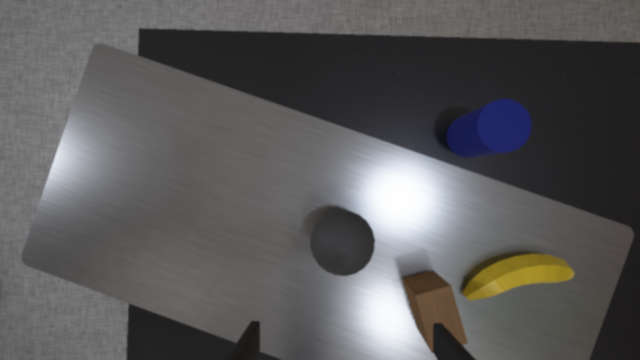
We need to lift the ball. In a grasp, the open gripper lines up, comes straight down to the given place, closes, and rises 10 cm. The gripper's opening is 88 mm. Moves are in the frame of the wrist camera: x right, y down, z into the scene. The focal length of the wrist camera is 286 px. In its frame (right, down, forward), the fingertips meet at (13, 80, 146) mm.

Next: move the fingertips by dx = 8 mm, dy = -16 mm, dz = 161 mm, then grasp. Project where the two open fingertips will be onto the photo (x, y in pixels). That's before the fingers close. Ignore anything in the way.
(298, 239) and (380, 240)

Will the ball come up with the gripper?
Yes.

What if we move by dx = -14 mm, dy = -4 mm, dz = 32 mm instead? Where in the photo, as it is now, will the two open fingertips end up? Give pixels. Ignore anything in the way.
(247, 301) and (389, 302)
